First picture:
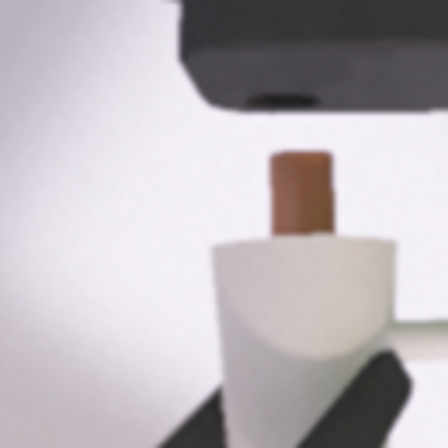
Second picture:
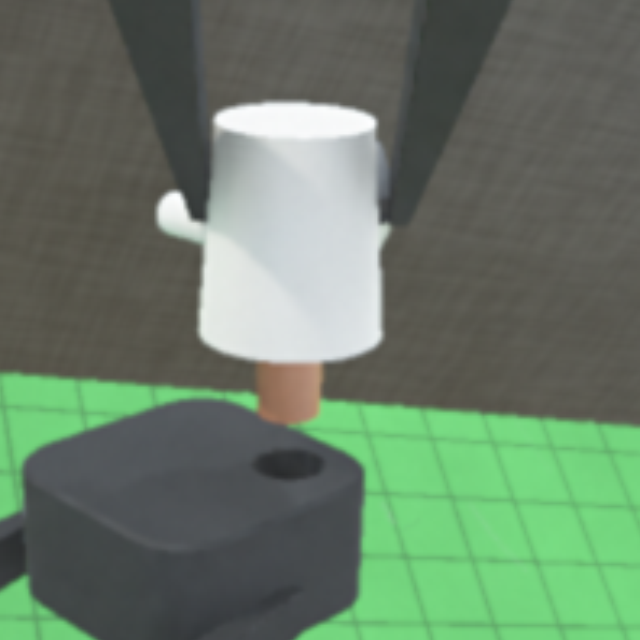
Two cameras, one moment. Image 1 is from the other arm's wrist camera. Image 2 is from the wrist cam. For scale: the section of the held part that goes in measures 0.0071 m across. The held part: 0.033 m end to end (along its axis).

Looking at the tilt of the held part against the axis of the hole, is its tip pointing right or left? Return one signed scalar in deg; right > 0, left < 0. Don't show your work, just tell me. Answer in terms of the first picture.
-1.7
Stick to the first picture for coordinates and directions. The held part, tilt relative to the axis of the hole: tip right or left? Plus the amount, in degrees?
left, 1.7°
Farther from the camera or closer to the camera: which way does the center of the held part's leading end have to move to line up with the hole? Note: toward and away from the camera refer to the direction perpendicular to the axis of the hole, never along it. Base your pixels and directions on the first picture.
closer
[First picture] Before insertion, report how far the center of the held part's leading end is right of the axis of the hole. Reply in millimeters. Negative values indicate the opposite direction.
2
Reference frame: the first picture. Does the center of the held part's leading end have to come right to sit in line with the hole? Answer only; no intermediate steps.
no
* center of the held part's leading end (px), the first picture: [301, 153]
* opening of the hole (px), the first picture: [282, 101]
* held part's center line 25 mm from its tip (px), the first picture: [308, 390]
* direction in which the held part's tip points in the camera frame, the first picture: [-0.03, -1.00, 0.08]
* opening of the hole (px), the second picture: [288, 463]
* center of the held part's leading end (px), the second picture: [288, 412]
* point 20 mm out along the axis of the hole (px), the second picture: [292, 297]
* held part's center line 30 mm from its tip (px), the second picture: [294, 148]
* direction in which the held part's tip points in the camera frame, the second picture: [-0.02, 0.91, 0.42]
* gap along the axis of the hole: 5 mm
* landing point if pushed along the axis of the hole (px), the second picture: [287, 454]
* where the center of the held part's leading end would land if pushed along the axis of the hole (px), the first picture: [301, 104]
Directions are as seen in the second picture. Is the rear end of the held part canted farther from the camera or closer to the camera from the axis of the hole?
farther
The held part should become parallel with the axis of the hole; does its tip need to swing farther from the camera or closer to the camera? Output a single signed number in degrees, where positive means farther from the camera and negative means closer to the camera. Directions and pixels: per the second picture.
2.1
